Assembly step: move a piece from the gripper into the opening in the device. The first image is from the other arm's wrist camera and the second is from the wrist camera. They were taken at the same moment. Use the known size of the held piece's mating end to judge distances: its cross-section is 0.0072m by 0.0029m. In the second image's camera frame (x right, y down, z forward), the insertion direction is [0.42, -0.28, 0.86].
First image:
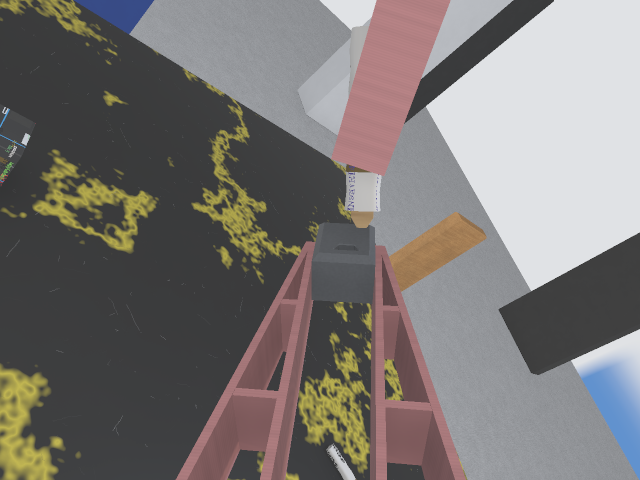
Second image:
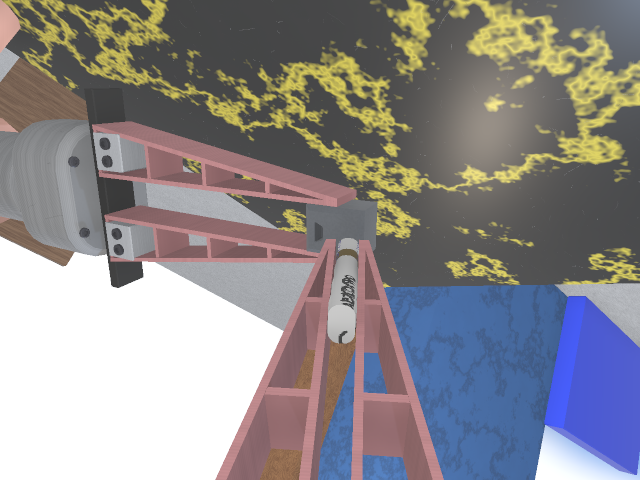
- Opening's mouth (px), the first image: (346, 247)
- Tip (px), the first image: (361, 227)
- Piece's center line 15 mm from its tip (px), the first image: (363, 180)
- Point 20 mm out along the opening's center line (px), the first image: (349, 185)
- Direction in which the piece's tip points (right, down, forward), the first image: [-0.02, 0.99, 0.17]
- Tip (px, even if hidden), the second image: (348, 248)
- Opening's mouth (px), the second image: (318, 232)
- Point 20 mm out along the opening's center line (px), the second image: (293, 248)
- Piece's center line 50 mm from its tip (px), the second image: (343, 307)
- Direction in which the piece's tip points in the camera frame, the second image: [0.09, -0.29, 0.95]
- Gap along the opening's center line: 0.4 mm
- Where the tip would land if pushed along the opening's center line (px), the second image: (349, 248)
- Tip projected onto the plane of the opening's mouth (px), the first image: (361, 228)
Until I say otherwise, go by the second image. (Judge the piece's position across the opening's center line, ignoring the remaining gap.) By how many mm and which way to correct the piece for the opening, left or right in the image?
12.2 mm left
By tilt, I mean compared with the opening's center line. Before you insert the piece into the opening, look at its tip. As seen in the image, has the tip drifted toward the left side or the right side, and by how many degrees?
The left side, 19.8 degrees
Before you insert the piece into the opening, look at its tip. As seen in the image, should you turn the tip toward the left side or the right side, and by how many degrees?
The right side, 19.8 degrees
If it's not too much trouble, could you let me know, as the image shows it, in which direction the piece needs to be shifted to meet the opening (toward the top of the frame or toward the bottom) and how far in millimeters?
Toward the top of the frame, 4.3 mm
